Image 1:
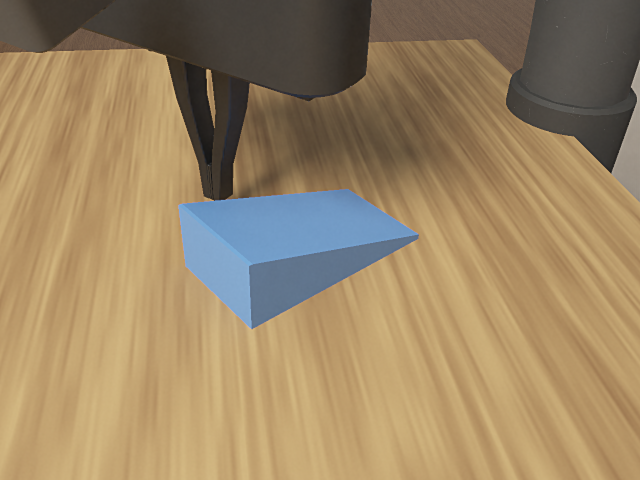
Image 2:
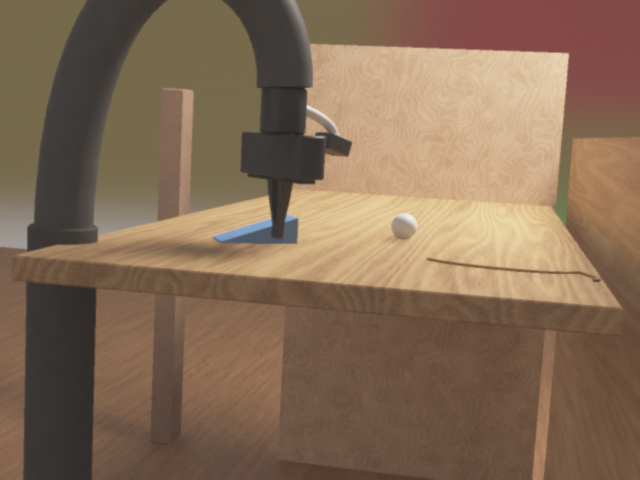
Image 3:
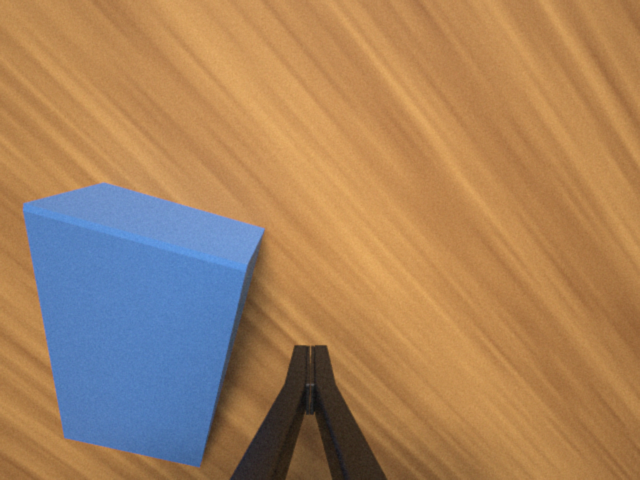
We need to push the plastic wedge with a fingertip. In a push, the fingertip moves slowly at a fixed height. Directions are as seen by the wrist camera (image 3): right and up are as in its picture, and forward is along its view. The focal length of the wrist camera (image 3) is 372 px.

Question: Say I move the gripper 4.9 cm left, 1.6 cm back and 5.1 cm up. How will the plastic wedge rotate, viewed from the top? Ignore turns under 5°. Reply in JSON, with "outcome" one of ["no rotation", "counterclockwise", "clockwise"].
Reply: {"outcome": "counterclockwise"}

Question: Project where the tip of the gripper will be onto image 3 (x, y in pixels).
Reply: (156, 214)

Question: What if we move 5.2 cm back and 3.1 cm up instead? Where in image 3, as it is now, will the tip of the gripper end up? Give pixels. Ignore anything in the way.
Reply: (304, 294)
